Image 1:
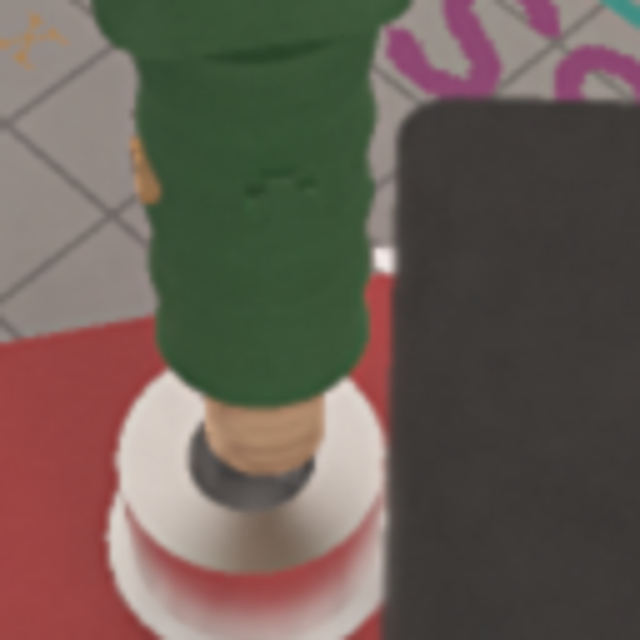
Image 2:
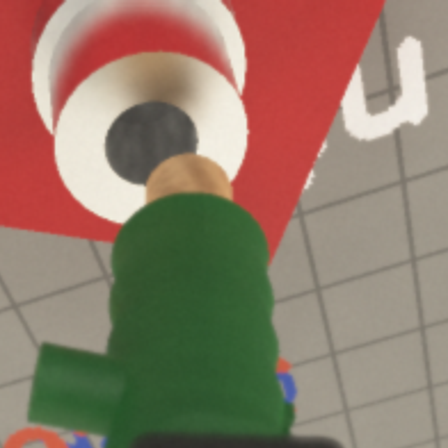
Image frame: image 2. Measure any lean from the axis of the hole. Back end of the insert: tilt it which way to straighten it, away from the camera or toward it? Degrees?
Away from the camera, 4.6°
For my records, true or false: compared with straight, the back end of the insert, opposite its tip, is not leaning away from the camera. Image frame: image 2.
True
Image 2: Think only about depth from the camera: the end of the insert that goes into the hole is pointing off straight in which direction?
Away from the camera
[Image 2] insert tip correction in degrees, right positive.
-5.7
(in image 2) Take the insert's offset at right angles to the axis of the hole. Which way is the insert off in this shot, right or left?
It's off to the right.
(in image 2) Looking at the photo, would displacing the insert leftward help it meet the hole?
Yes
